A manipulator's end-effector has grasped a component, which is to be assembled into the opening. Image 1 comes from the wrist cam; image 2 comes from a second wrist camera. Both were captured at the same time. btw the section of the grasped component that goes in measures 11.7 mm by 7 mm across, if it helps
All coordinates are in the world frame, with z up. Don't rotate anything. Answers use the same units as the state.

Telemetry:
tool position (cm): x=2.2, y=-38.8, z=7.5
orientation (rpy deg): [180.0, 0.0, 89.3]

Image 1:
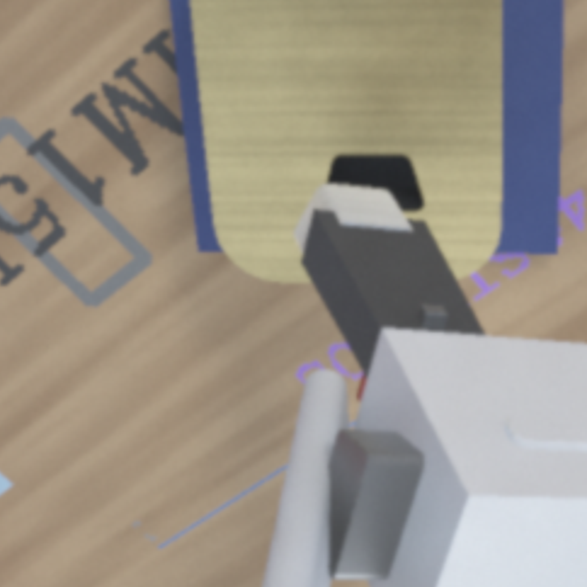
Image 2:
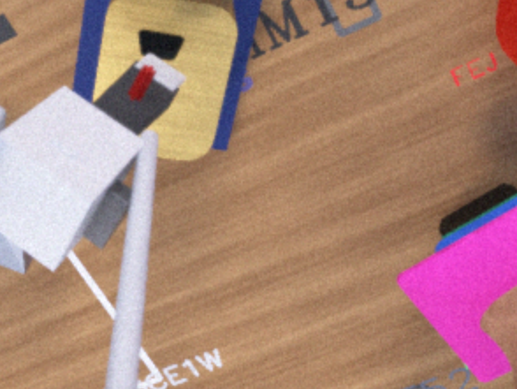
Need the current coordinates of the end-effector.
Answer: x=2.2, y=-38.8, z=7.5
